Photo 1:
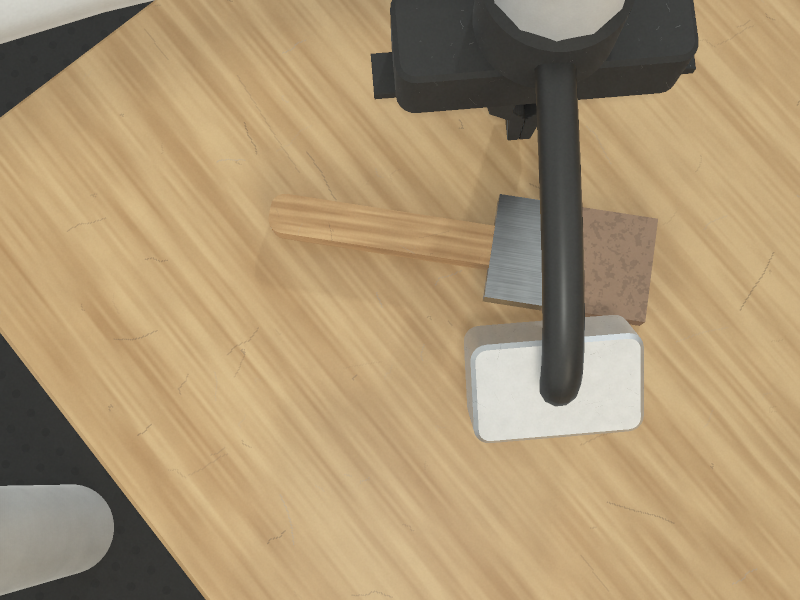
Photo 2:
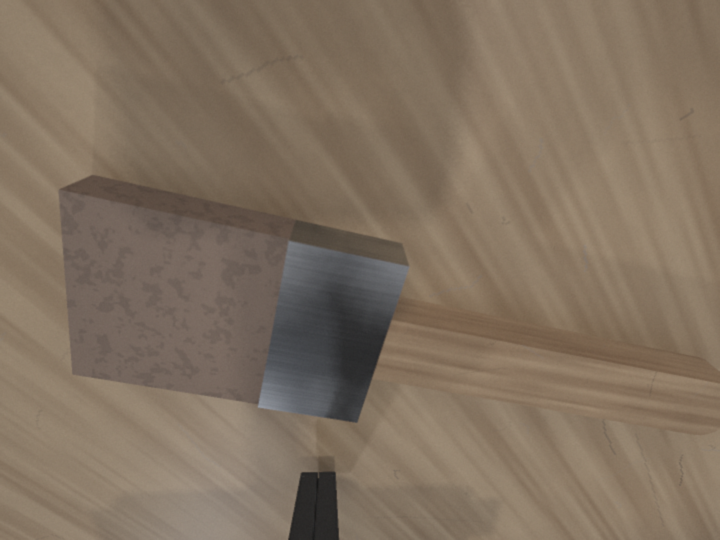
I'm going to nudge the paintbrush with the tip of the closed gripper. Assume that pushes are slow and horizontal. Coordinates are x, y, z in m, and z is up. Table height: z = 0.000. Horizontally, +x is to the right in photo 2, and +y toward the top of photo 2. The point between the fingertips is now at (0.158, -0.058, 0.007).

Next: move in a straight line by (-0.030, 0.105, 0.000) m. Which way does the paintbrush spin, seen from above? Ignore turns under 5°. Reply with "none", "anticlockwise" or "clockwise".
clockwise
